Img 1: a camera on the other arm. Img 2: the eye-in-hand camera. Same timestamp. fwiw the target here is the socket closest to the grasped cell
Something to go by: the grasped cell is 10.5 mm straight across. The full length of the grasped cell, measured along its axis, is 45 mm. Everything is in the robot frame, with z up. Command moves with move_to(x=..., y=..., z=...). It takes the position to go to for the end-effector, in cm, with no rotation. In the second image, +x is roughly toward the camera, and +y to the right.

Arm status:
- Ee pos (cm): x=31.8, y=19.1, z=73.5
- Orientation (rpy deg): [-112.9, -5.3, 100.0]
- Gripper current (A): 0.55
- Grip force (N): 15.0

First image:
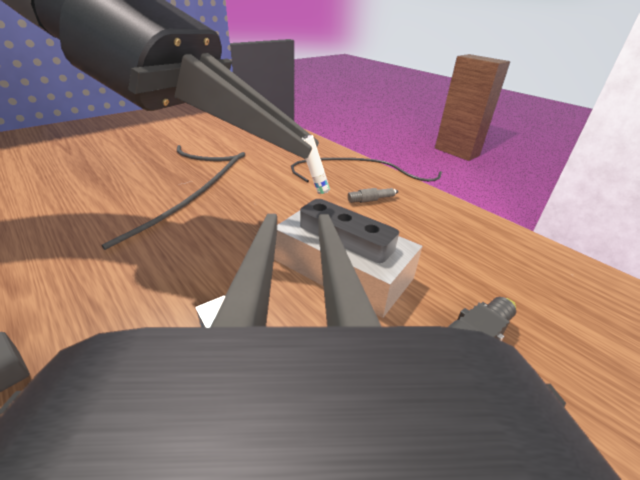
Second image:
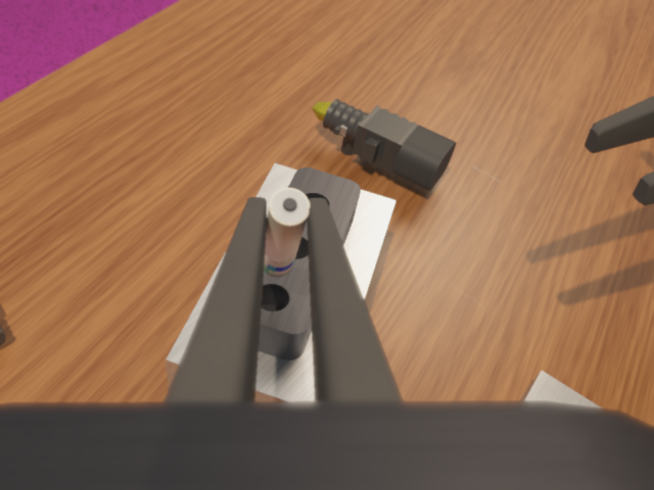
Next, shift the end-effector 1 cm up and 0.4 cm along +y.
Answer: move_to(x=31.8, y=19.5, z=74.5)
